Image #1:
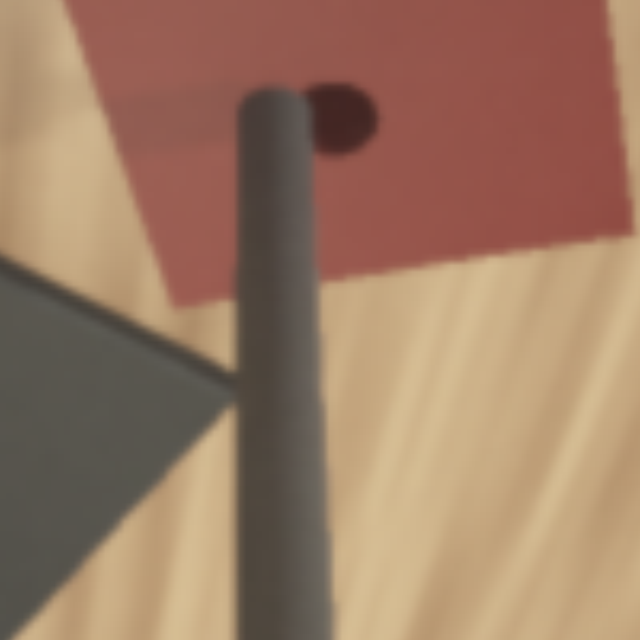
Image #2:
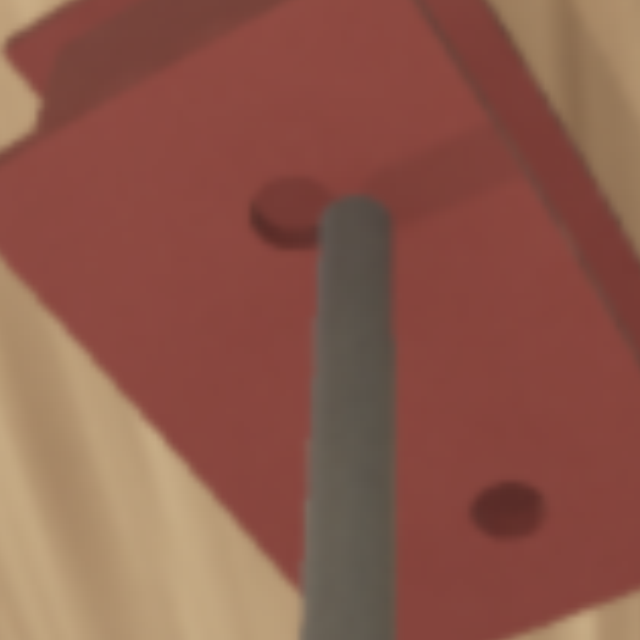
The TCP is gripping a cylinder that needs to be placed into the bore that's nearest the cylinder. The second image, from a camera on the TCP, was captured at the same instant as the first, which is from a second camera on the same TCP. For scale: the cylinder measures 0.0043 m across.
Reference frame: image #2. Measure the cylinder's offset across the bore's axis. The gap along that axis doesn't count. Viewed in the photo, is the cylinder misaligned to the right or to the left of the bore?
Right
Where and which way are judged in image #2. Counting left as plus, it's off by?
-4 mm
